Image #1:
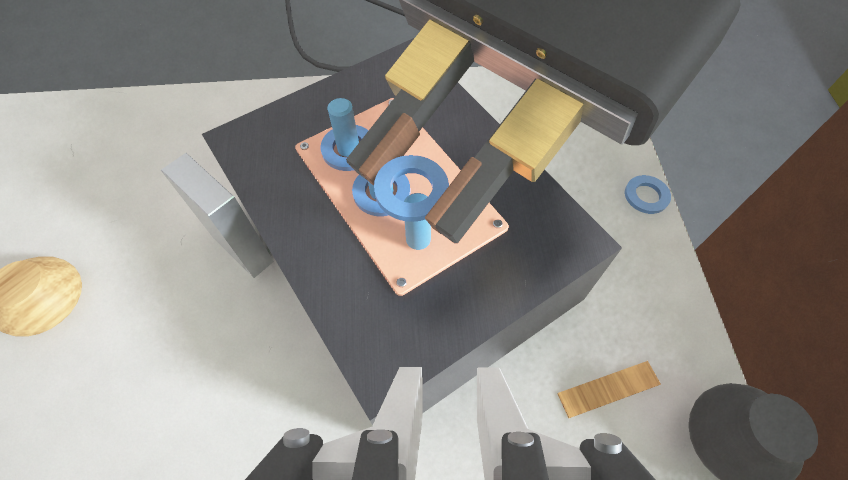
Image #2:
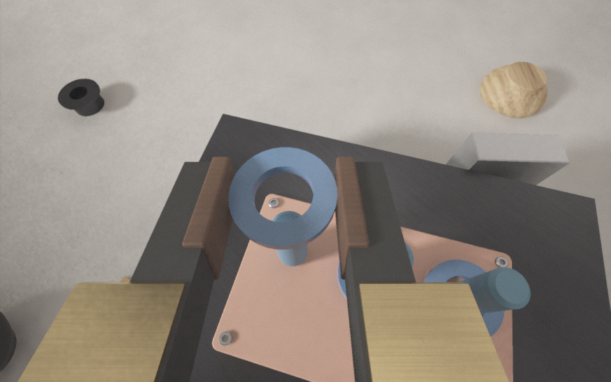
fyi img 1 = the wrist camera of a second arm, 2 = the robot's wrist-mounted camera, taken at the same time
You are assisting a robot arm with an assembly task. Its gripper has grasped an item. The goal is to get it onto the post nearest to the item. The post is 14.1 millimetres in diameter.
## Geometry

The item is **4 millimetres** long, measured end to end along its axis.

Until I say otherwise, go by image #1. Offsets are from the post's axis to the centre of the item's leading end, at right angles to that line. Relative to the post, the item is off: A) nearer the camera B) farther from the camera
A
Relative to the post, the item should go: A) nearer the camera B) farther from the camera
B
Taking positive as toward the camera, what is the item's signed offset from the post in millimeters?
+3.6 mm
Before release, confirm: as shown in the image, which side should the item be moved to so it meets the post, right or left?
Right
